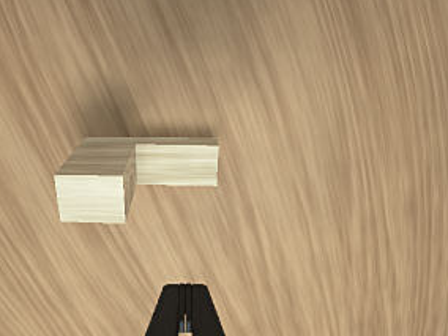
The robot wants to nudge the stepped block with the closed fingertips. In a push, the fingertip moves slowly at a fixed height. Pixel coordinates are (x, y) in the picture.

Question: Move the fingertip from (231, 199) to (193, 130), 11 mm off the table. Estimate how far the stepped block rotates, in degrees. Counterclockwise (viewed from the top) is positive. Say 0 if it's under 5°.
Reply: 39
